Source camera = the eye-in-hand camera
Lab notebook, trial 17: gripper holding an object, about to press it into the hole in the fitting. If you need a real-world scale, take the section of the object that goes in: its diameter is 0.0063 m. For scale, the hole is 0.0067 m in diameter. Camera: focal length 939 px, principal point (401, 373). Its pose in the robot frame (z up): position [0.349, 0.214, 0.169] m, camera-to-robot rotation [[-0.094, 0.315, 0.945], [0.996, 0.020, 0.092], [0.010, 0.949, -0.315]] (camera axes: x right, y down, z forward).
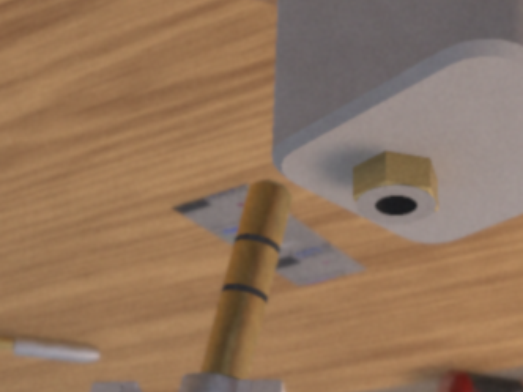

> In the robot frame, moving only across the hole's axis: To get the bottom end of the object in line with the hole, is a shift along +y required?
Yes
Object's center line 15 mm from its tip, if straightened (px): (268, 285)
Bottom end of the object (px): (272, 187)
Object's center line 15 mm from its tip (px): (247, 283)
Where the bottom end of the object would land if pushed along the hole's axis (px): (273, 164)
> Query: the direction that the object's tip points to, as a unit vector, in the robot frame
[-0.02, 0.19, -0.98]
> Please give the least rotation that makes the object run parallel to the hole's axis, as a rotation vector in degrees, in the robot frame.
[-11, -1, 0]
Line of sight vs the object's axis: 63°
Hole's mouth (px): (396, 205)
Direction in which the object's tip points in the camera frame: [0.18, -0.93, 0.31]
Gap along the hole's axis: 4 mm
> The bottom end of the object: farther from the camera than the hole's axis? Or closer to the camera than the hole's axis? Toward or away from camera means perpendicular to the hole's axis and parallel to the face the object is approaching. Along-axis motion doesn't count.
Closer
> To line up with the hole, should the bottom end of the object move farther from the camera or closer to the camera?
Farther
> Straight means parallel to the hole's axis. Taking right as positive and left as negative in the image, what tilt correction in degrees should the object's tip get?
-11°
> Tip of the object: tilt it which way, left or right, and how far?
11° to the left
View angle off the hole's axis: 62°
